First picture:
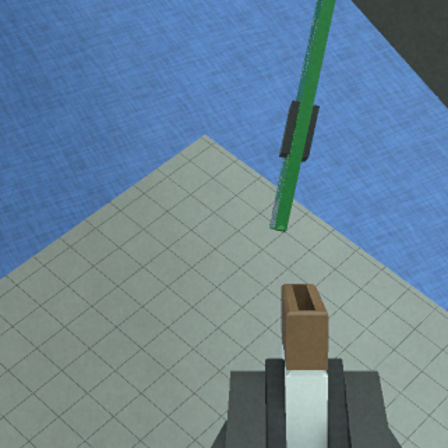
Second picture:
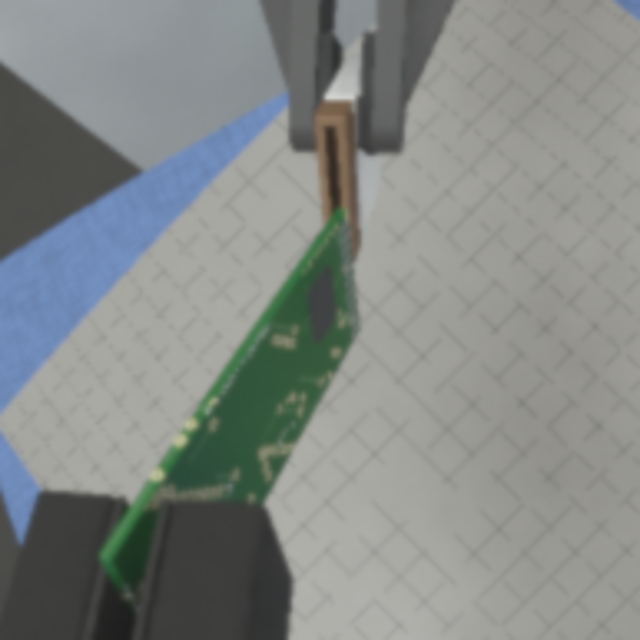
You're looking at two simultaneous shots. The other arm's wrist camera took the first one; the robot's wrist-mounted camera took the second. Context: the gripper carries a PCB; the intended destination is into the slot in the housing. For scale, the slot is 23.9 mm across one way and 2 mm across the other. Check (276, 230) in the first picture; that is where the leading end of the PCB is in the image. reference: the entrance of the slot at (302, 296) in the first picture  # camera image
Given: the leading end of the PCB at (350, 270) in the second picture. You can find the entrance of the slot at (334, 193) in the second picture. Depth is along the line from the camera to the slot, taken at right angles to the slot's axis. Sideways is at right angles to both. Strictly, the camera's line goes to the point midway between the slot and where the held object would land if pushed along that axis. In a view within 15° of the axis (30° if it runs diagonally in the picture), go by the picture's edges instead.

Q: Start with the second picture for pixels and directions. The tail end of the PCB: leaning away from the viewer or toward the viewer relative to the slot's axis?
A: Away

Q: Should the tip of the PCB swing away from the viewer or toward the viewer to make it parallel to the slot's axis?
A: Away

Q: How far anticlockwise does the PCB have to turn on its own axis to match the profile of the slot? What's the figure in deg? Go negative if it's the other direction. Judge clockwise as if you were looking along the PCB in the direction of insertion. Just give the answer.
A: -1

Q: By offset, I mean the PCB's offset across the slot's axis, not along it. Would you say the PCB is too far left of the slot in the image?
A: No

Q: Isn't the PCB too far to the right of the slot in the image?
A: Yes

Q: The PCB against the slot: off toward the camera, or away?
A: away

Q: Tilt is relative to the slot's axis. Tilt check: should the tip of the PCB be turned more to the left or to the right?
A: left

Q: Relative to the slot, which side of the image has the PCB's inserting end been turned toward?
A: Right
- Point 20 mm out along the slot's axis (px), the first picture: (304, 141)
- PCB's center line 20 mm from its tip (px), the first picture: (307, 86)
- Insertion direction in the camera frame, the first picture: [0.00, 0.98, 0.20]
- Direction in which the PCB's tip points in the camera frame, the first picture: [-0.21, 0.97, 0.13]
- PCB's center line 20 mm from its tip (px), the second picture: (299, 352)
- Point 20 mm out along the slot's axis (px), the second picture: (308, 259)
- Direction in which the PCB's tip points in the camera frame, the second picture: [0.26, -0.55, 0.79]
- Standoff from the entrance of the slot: 8 mm
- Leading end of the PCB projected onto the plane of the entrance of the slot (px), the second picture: (358, 244)
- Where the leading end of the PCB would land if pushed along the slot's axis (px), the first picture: (276, 287)

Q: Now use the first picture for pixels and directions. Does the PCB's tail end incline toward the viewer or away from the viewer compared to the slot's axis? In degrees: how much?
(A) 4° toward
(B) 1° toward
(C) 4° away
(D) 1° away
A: C

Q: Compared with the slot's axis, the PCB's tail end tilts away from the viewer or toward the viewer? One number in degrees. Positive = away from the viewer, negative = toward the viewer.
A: 4

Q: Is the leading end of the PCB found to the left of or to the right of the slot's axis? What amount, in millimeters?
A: 4 mm left

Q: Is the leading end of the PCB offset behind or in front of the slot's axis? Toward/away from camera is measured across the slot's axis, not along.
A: Behind

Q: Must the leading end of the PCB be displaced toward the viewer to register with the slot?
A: Yes
